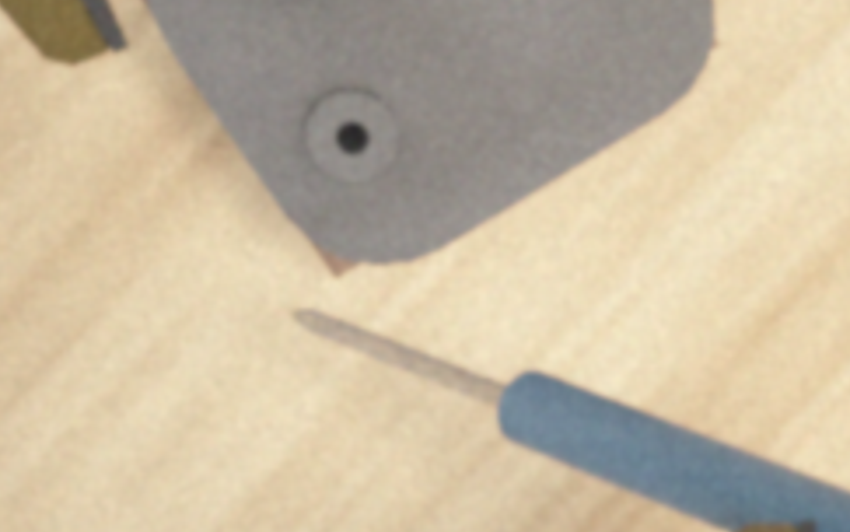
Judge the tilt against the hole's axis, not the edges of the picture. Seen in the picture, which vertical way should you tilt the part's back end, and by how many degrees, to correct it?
Up, 7°
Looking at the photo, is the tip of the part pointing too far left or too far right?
It's pointing too far left.
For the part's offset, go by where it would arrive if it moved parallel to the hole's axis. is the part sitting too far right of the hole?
no
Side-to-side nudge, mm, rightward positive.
8.5 mm
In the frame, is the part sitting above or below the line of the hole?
Below
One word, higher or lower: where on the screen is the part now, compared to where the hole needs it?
lower
